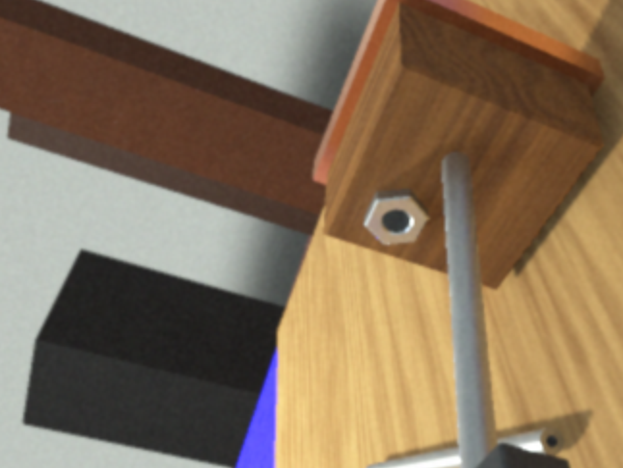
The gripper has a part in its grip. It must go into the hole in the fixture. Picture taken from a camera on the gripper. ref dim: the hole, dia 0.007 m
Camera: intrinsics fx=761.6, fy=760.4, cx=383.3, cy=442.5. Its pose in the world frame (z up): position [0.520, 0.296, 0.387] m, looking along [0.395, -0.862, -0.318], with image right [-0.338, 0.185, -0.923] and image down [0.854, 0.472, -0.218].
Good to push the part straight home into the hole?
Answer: Not yet. Tilt the part's rear end 3 degrees away from the camera, pivoting on its leading end. Shift the part 14.3 mm left and 16.3 mm away from the camera. Then push it straight in.
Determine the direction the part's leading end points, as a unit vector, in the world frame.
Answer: [-0.43, -0.90, -0.04]
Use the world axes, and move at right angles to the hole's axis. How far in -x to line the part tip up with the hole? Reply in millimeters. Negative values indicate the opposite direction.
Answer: -18.6
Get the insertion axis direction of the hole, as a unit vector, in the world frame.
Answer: [-0.48, -0.88, 0.00]
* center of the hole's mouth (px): [396, 222]
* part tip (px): [455, 164]
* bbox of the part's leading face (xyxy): [442, 151, 469, 176]
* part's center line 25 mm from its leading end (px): [461, 234]
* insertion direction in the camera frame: [0.00, -0.82, 0.57]
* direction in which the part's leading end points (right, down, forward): [0.01, -0.79, 0.62]
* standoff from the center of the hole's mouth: 2.1 mm
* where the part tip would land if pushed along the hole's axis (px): [455, 158]
